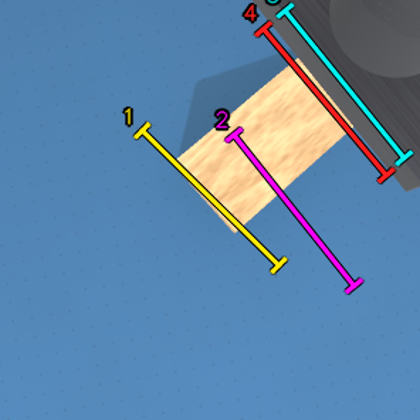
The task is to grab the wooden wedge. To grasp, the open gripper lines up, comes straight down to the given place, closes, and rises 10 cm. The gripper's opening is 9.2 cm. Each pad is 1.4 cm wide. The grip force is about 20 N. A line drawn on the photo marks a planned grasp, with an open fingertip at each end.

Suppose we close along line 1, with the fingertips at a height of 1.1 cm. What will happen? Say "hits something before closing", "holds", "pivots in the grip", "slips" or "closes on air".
holds
